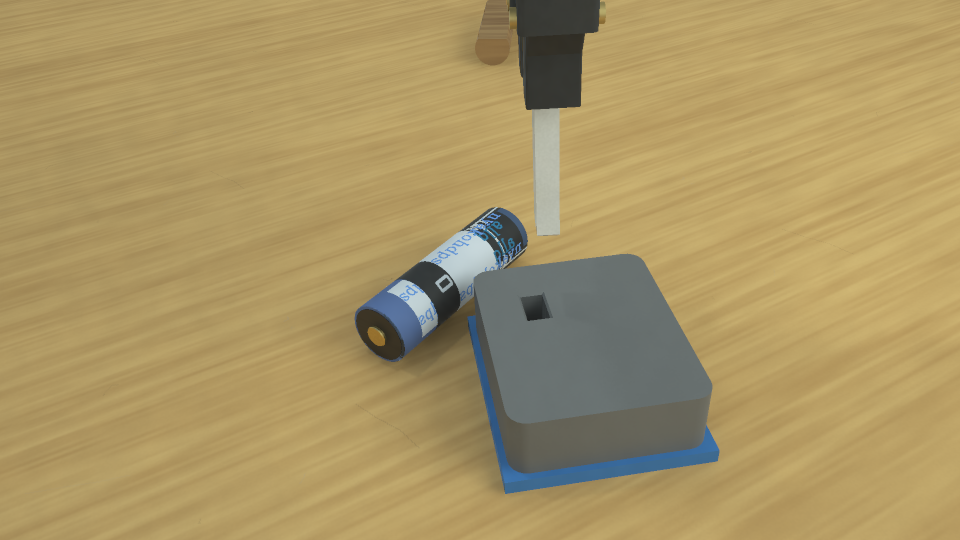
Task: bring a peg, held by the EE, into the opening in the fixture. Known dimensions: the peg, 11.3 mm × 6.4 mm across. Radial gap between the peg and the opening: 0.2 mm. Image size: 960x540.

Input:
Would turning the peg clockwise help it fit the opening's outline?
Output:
No.

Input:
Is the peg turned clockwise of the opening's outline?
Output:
Yes.

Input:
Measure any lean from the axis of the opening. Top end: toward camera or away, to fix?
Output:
toward

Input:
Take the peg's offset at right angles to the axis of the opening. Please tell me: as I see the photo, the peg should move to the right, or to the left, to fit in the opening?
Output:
To the left

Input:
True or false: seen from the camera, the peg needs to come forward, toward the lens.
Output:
True

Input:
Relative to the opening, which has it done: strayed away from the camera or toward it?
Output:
away

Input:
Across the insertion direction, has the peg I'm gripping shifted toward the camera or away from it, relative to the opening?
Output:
It has shifted away from the camera.
